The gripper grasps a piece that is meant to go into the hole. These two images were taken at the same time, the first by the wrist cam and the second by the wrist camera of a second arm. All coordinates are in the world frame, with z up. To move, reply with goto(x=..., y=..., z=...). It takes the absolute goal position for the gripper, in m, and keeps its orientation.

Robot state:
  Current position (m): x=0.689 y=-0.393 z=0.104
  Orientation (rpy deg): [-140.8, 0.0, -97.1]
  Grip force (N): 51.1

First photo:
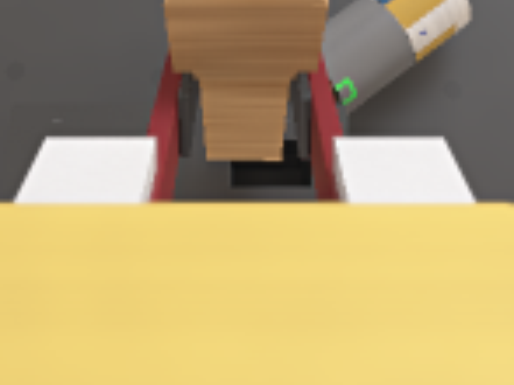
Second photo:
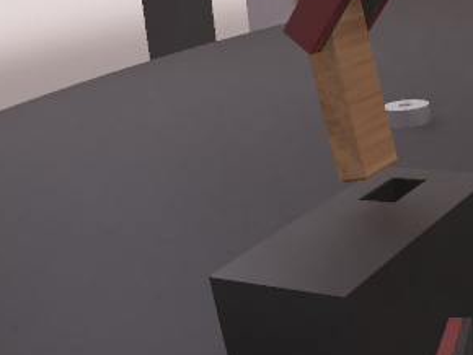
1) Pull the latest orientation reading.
[-140.8, 0.0, -97.1]
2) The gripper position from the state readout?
x=0.689 y=-0.393 z=0.104
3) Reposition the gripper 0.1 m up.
goto(x=0.689, y=-0.393, z=0.204)
